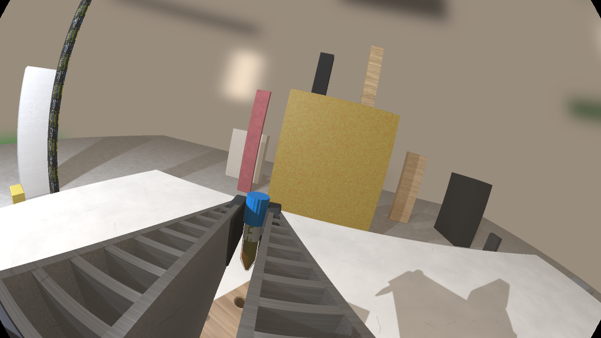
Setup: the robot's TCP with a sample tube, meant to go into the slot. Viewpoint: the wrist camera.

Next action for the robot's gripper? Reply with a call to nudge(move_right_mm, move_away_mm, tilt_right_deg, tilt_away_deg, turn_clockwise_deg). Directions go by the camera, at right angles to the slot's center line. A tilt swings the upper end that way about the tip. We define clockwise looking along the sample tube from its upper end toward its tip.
nudge(0.0, -0.1, 0, 0, 0)
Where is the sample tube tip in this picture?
(246, 270)
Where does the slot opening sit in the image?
(242, 302)
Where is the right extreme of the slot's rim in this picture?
(249, 303)
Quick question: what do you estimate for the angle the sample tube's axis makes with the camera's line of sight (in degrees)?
51
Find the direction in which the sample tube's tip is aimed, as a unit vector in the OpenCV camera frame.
[-0.23, 0.96, 0.16]
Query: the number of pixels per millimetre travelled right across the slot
1.7
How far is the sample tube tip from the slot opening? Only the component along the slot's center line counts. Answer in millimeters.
26 mm
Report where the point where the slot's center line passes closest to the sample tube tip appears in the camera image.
(246, 270)
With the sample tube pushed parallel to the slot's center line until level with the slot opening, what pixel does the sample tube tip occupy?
(242, 301)
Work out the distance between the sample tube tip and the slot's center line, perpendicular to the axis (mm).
0
